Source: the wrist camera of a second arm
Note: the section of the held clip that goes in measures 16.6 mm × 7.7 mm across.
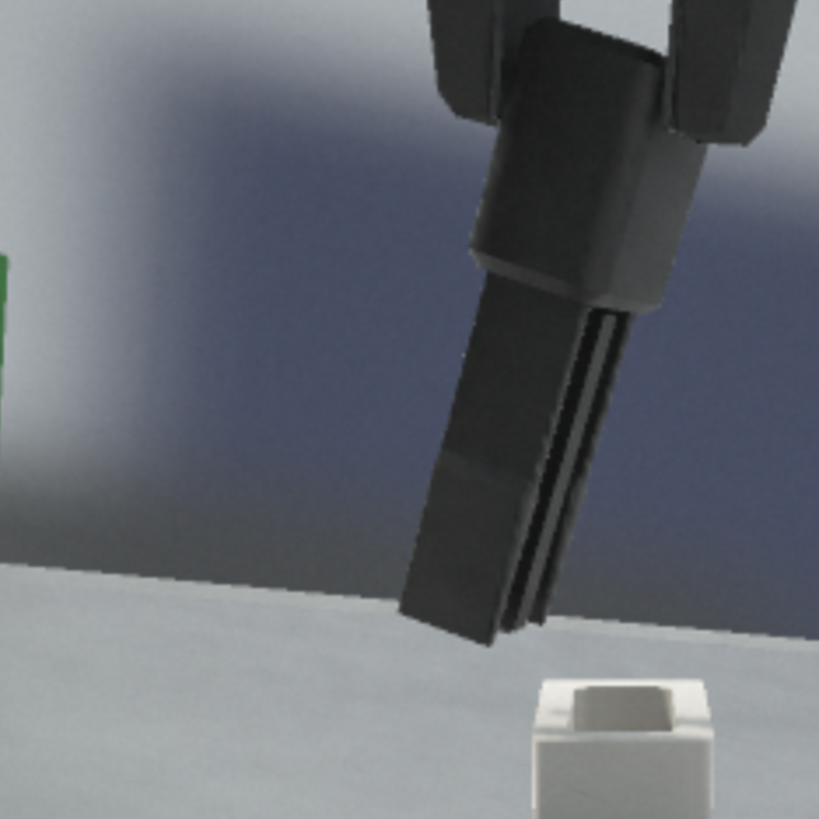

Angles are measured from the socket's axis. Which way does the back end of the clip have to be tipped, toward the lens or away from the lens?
Away from the lens
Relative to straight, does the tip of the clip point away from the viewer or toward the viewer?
away
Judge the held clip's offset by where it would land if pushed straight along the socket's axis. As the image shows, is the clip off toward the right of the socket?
No
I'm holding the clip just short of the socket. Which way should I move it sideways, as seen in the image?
Right.
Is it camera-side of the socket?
Yes.
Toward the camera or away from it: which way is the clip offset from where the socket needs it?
Toward
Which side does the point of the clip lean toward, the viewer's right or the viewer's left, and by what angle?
The viewer's left, 17°
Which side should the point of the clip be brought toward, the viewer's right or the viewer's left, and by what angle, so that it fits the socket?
The viewer's right, 17°
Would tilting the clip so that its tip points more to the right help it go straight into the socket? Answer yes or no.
yes
